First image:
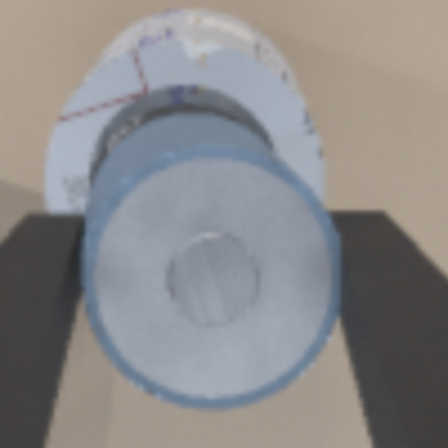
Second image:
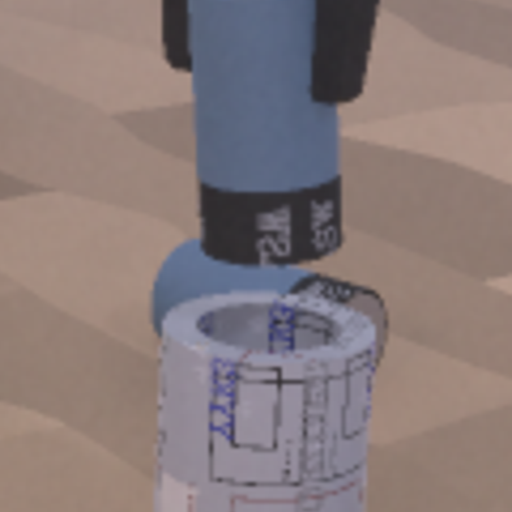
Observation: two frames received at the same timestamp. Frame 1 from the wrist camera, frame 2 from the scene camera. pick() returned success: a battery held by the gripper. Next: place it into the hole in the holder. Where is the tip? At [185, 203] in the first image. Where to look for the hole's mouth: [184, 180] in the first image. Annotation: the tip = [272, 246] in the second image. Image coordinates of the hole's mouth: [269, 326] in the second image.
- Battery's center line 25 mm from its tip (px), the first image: [197, 235]
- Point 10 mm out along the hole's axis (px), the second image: [272, 276]
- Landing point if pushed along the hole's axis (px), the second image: [267, 326]
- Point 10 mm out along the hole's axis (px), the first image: [182, 194]
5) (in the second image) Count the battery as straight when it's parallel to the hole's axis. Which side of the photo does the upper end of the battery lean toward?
The left.
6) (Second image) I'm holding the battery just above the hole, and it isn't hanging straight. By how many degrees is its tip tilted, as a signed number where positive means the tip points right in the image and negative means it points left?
5°
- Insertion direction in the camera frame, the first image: [0.04, -0.01, 1.00]
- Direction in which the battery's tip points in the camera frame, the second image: [0.00, 0.95, 0.31]
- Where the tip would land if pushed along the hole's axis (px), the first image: [188, 180]
